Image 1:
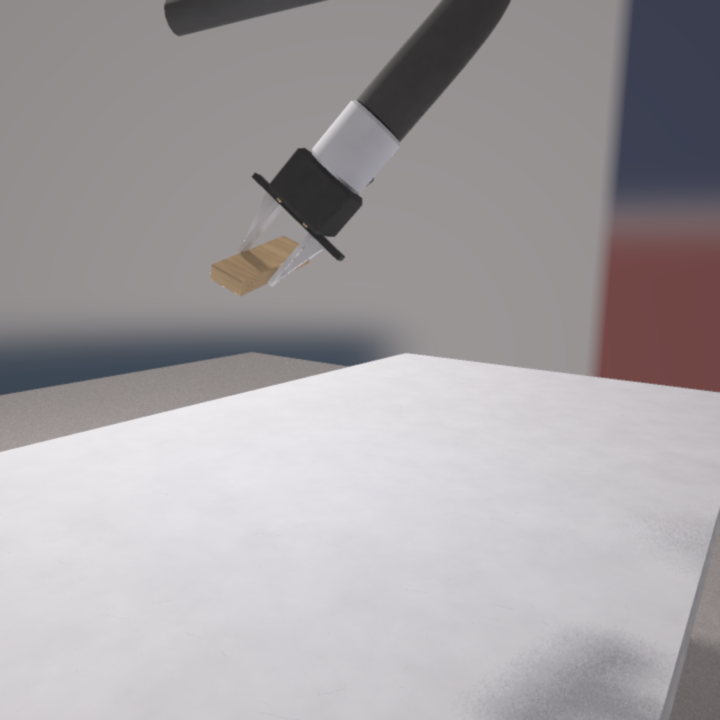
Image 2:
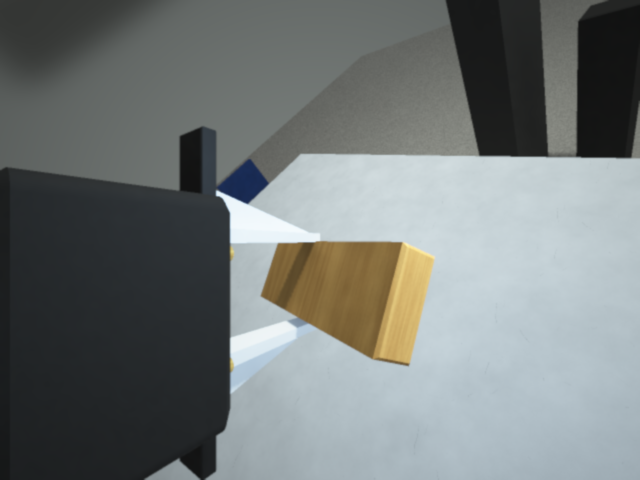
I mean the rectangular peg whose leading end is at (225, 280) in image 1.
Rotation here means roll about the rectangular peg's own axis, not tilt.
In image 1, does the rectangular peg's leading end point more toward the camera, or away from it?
toward
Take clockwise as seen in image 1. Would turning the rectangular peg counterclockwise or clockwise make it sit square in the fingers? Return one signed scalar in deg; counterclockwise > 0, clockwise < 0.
-19
